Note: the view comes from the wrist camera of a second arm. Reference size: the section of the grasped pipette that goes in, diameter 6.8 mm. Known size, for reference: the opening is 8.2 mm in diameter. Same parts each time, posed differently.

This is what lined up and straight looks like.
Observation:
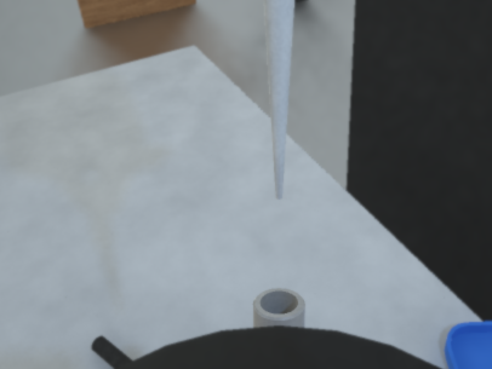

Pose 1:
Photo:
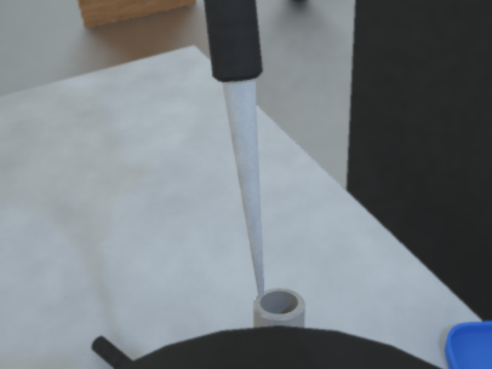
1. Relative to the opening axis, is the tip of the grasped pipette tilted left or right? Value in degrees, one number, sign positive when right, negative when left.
+5
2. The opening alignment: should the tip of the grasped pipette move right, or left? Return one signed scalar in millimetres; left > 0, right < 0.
-4
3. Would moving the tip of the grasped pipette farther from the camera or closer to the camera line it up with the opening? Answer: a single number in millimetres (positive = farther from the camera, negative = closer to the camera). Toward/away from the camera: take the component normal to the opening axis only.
-1
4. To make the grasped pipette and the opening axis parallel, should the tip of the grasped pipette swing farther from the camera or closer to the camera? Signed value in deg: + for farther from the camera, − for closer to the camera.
+1

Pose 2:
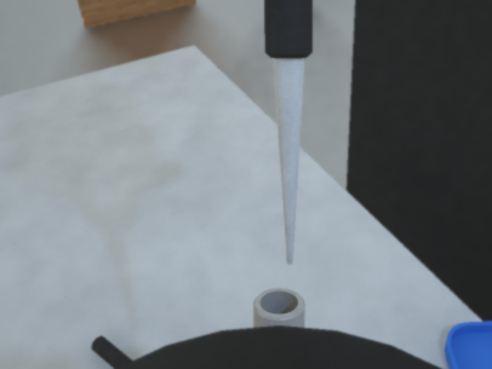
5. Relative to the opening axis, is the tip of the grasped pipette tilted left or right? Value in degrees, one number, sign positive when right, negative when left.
+1
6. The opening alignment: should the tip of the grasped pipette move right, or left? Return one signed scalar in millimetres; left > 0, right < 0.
+2
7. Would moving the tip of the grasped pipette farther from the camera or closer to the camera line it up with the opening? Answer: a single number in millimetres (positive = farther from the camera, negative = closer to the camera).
-7
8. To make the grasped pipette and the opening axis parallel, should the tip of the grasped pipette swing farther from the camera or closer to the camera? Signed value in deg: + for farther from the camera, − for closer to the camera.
0

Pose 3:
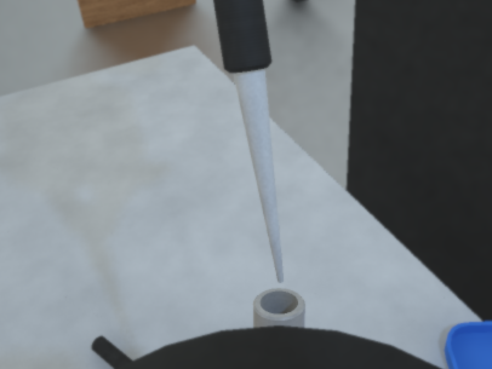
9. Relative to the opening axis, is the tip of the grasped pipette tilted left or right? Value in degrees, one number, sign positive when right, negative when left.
+8
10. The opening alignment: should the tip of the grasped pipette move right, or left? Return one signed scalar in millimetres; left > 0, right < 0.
0
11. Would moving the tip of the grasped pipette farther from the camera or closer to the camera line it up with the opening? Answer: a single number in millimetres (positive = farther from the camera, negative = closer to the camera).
-3
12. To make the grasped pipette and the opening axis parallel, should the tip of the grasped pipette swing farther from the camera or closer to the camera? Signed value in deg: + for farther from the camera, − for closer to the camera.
+3

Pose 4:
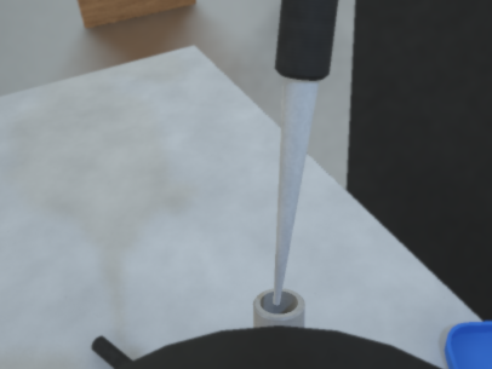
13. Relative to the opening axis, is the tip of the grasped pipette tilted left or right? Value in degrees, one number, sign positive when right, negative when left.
-6
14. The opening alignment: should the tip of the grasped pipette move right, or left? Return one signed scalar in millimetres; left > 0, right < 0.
-1
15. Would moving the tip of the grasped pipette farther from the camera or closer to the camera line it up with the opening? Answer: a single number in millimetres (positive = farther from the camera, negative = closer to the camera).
+5
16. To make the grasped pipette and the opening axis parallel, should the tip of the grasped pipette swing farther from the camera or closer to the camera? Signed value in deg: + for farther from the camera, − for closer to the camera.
-2

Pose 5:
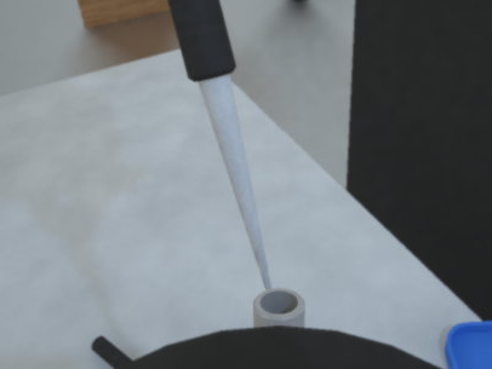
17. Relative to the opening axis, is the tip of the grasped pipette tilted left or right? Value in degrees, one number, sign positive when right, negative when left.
+14
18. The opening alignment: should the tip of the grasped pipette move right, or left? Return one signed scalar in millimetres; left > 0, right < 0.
-2
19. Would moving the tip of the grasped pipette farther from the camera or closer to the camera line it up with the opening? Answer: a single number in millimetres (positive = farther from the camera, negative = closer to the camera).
-1
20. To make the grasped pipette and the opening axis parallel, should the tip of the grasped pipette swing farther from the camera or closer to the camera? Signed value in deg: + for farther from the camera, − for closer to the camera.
+4

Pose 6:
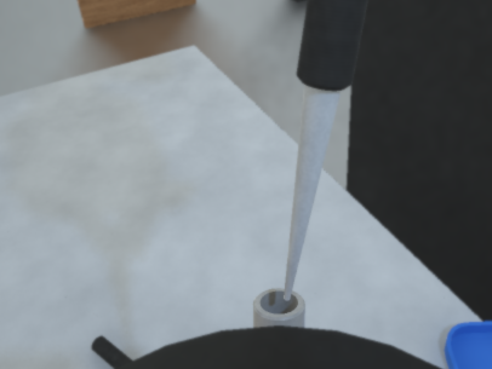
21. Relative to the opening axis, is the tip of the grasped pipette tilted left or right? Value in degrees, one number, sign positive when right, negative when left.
-8
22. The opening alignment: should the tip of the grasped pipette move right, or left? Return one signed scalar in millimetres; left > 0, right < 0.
+2
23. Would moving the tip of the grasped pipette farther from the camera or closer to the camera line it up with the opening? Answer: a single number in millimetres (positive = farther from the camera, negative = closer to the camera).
+3
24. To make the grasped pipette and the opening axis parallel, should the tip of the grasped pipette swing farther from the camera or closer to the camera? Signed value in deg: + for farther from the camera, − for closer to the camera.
-7

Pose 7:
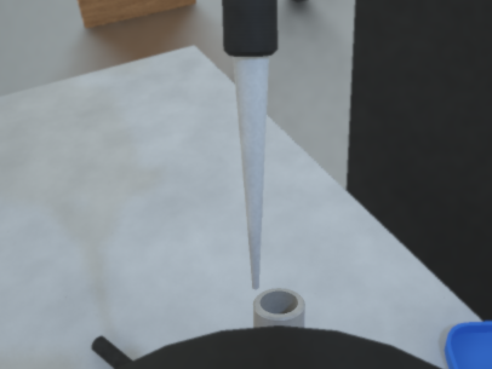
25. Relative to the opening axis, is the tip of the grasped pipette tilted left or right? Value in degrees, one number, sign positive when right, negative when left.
+1
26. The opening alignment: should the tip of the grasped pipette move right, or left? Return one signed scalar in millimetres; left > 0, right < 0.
-5
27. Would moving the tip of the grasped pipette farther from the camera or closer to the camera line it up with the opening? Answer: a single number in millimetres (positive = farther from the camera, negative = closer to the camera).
+5
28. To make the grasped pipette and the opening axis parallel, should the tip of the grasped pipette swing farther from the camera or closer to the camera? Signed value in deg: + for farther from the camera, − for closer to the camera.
+1
